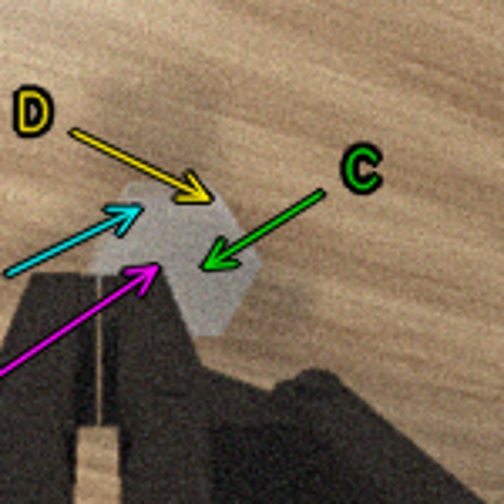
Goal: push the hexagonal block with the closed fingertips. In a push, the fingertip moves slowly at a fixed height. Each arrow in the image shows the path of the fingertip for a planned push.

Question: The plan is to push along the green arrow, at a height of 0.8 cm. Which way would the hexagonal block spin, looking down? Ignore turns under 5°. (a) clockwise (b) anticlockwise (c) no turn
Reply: a
